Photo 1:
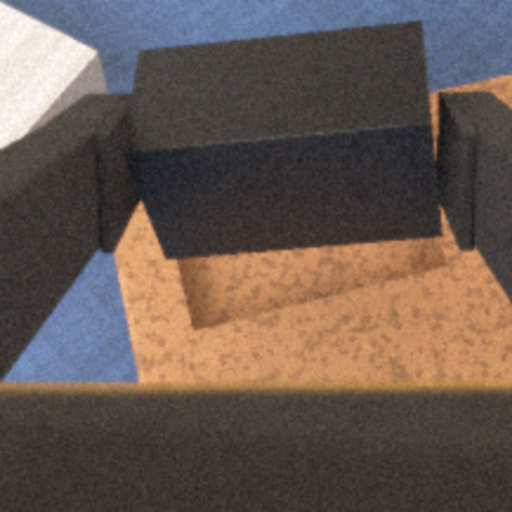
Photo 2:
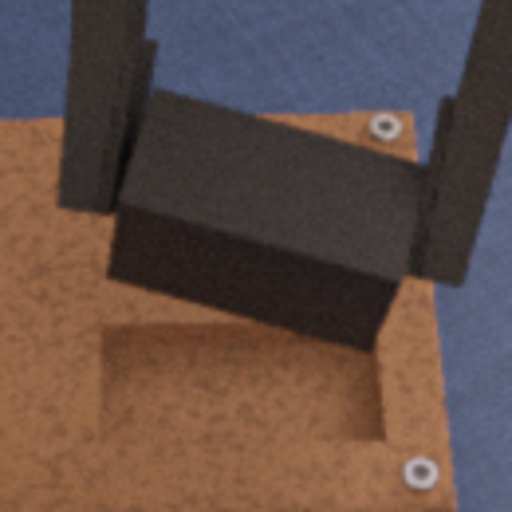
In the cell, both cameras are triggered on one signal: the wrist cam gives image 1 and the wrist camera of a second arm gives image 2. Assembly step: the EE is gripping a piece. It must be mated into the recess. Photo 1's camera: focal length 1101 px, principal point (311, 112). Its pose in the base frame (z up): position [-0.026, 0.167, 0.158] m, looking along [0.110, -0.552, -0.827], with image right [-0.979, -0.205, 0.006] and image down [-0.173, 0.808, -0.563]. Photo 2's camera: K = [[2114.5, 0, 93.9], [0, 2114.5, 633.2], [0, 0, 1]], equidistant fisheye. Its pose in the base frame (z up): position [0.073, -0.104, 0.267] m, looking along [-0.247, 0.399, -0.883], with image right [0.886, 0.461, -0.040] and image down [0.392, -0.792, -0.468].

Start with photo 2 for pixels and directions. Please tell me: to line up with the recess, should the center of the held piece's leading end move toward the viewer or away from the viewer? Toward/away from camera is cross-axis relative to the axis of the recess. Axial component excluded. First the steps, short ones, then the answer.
Photo 2: leading end at (253, 260), recess at (240, 381)
Photo 1: leading end at (303, 196), recess at (304, 238)
Let g be the gap along the axis, d the offset away from photo 2's camera, and s the offset to the right in photo 2
s ≈ 1.4 mm
In photo 2 it looks 18.9 mm out along the axis: 0.57 g + 0.82 d = 18.9
In photo 1 it looks 6.5 mm out along the axis: 0.47 g - 0.87 d - 0.18 s = 6.5
Solving: g = 24.9 mm, d = 5.7 mm
Answer: toward
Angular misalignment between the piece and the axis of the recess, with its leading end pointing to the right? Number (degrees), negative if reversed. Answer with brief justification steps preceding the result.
Leading end at (253, 260)
20 mm back along its center line: (271, 199)
If it were straight, that would be at (256, 177)
The difference has a component of 16.0 px to the right
At about 6.8 px/mm, that's 16.0 / 6.8 = 2.4 mm
Its rear end leans asin(2.4 / 20) = 7° that way, so its leading end points to the left
Answer: -7
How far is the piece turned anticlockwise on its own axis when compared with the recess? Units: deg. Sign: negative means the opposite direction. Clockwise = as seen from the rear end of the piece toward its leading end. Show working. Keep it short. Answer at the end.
Across its leading end, its midline runs from (122, 223) to (384, 298)
Matched to the recess, that would run from (117, 255) to (387, 266)
So it's rolled about 15° clockwise
Answer: -15
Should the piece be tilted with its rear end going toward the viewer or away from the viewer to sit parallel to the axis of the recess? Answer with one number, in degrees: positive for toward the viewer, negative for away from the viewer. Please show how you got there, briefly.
Leading end at (253, 260)
20 mm back along its center line: (271, 199)
If it were straight, that would be at (256, 177)
The difference has a component of 19.4 px toward the viewer
At about 5.18 px/mm, that's 19.4 / 5.18 = 3.7 mm
Its rear end leans asin(3.7 / 20) = 11° that way, so its leading end points away from the viewer
Answer: -11
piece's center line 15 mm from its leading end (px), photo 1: (287, 132)
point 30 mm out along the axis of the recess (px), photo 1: (304, 148)
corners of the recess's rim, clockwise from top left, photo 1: (164, 211), (405, 153), (448, 265), (193, 331)
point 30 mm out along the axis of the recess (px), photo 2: (244, 269)
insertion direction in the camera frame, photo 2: [0.04, 0.47, 0.88]
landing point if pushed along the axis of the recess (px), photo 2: (250, 353)
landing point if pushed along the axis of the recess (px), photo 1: (303, 267)
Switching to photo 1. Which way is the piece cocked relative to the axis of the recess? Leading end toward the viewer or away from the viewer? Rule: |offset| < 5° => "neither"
toward
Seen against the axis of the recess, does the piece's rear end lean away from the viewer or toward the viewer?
away
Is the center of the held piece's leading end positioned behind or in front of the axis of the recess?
in front
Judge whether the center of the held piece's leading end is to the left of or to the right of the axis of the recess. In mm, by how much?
0.2 mm left
